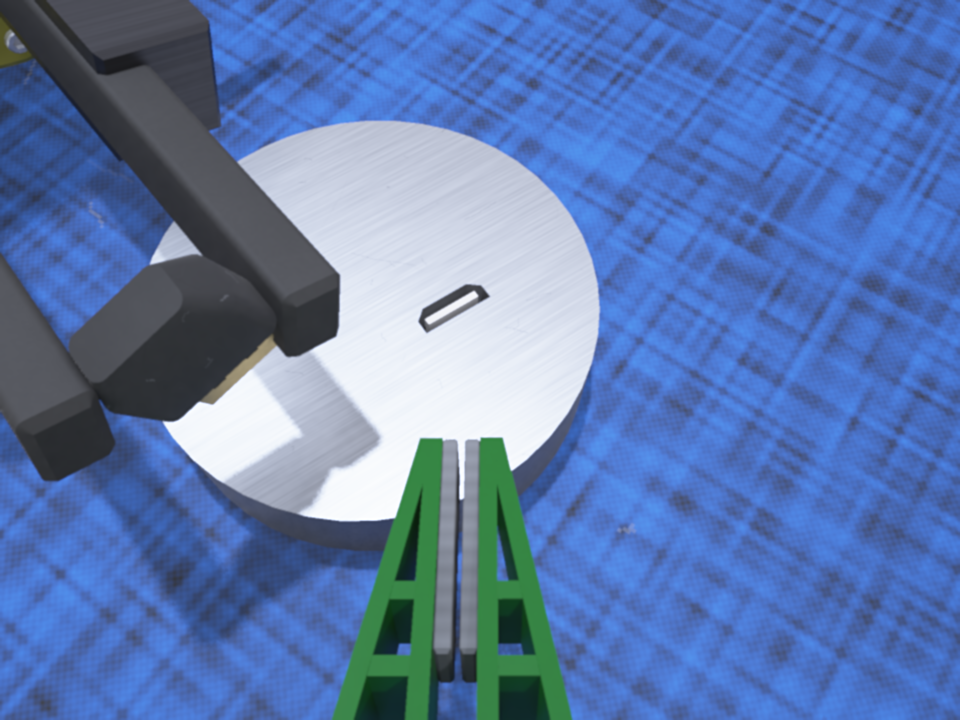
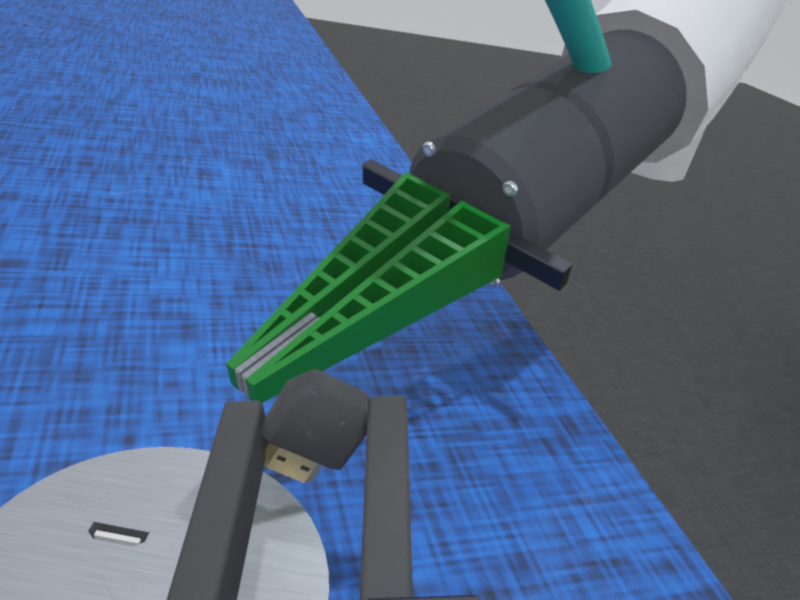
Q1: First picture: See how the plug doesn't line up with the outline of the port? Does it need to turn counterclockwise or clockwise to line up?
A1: clockwise
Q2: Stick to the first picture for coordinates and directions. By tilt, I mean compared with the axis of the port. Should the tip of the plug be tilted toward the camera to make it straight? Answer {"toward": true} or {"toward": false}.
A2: {"toward": true}
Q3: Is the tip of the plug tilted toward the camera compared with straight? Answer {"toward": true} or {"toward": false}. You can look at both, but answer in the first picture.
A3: {"toward": false}
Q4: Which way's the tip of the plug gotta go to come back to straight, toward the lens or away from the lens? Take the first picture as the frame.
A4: Toward
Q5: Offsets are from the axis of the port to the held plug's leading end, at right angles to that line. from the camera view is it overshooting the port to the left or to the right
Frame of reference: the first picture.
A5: to the left
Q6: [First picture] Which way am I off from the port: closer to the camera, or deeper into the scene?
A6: Closer to the camera.
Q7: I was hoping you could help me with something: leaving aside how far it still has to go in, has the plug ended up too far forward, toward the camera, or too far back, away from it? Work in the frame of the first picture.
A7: forward
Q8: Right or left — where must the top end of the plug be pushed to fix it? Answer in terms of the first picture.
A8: It must be pushed to the right.
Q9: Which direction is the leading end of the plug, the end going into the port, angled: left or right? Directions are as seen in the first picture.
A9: right
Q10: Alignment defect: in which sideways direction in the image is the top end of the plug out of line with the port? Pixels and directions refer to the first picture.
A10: Left
